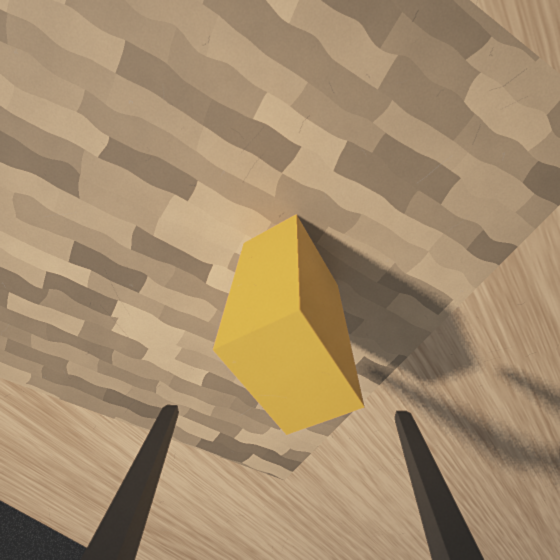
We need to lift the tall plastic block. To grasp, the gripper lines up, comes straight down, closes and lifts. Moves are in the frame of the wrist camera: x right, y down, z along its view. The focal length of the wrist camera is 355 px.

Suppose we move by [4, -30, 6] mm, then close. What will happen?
It's held firmly, and lifts cleanly.
